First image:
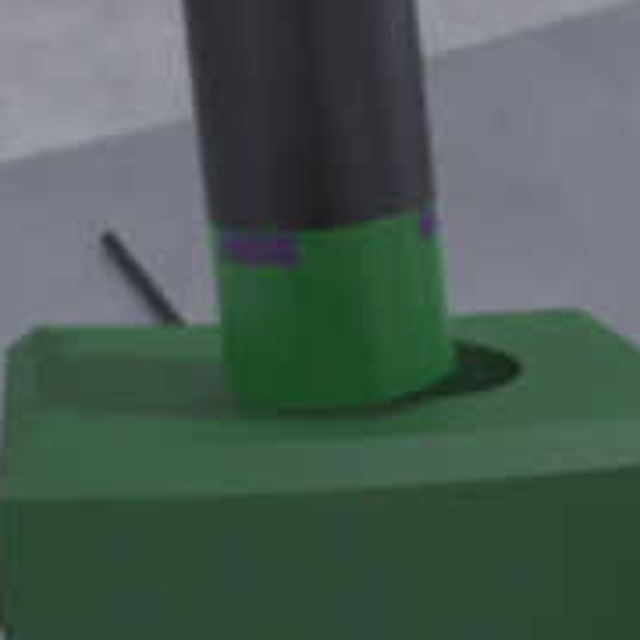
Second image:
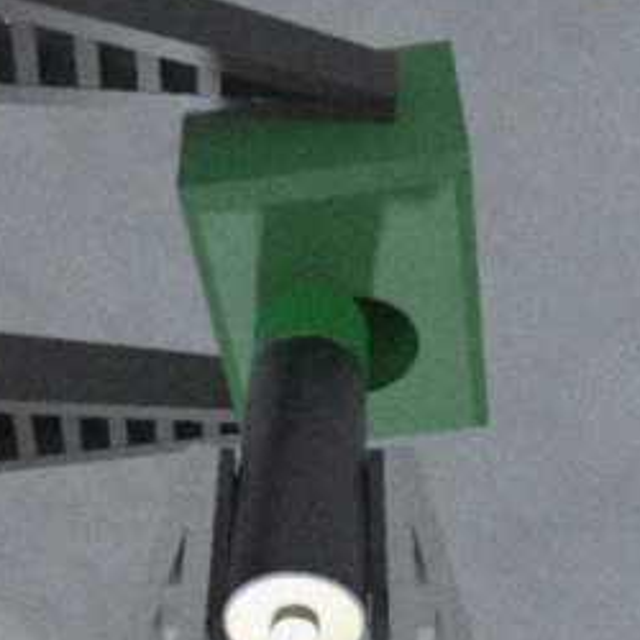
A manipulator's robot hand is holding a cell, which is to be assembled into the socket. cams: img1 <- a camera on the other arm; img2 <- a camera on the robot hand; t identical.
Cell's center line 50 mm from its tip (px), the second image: [295, 624]
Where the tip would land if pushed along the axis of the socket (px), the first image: [340, 390]
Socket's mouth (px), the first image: [394, 367]
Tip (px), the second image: [310, 329]
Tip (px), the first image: [340, 376]
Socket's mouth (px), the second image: [354, 347]
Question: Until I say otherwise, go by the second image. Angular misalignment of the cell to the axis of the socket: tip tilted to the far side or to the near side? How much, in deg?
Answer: Far side, 6°
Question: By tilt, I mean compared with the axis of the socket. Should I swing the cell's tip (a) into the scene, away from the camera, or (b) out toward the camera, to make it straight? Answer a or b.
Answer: b
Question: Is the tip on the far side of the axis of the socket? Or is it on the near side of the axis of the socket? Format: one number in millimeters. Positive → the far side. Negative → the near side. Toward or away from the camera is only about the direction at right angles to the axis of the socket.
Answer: -4.0
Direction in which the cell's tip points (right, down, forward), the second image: [0.02, -0.65, 0.76]
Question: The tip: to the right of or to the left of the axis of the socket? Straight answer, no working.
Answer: Left
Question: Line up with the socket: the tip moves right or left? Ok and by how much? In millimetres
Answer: Right, 5.5 mm
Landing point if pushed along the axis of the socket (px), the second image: [310, 325]
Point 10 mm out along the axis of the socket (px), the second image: [357, 400]
